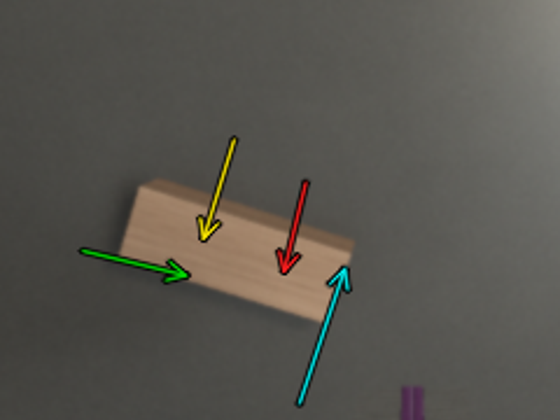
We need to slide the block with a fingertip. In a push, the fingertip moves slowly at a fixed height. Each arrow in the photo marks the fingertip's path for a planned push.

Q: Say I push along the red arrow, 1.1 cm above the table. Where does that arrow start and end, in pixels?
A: From (306, 182) to (284, 271)

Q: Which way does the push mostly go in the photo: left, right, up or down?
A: down

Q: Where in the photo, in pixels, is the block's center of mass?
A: (241, 249)

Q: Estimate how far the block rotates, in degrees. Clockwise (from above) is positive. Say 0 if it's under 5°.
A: 36
